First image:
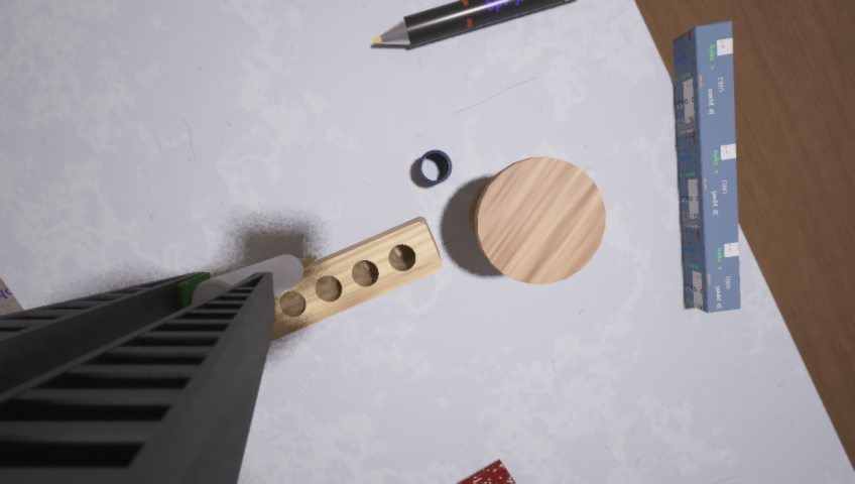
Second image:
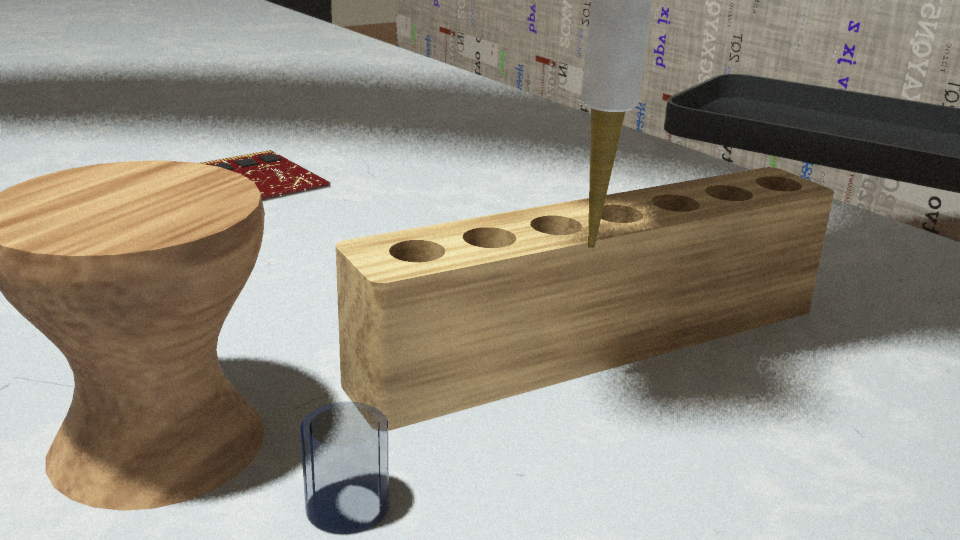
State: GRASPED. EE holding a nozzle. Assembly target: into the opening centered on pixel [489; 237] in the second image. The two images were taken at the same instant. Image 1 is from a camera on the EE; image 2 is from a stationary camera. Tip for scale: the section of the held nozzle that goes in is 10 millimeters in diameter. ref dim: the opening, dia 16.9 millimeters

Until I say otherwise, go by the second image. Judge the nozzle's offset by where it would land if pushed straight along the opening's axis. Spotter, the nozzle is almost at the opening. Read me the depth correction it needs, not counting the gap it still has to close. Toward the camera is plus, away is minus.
-4 mm
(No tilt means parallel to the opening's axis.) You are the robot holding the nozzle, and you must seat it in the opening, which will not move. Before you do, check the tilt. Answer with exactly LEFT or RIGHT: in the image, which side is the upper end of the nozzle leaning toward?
RIGHT
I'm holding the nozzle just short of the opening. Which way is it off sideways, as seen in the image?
Right.
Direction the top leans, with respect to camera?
Toward the camera.
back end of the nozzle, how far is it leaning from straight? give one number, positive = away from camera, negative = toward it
-2°
